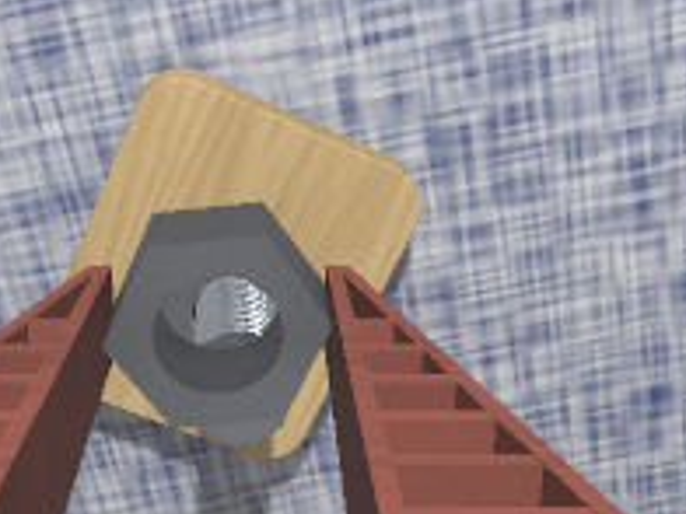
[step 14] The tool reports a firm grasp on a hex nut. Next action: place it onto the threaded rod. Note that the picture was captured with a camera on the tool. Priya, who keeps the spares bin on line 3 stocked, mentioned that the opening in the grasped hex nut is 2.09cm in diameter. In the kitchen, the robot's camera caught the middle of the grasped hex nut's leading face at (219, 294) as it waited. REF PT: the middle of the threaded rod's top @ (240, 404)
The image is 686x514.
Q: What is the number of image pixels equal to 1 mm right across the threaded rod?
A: 5.2
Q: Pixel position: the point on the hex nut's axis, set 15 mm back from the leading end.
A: (217, 330)
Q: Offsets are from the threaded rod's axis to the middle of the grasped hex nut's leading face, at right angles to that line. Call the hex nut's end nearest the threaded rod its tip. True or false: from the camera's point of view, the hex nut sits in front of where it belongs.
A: True
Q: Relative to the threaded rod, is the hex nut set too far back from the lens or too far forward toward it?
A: Too far forward toward the lens, 27.7 mm.
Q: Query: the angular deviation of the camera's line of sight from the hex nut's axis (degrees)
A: 23 degrees
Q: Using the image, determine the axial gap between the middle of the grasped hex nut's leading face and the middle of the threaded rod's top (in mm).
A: 11.1 mm
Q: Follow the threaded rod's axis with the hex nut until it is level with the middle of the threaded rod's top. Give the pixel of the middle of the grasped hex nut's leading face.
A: (219, 271)
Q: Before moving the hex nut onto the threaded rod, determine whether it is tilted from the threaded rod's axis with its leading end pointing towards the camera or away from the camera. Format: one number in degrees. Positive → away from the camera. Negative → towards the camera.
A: 0
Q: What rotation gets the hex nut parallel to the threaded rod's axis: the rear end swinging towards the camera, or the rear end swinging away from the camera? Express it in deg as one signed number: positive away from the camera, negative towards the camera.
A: 0
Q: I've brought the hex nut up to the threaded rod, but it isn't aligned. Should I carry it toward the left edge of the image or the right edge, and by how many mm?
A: The right edge, 3.7 mm
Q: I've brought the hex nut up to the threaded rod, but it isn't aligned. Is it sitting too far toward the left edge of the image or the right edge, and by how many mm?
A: The left edge, 3.7 mm
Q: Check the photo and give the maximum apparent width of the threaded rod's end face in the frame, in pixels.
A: 94 px
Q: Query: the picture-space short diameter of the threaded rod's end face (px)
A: 82 px
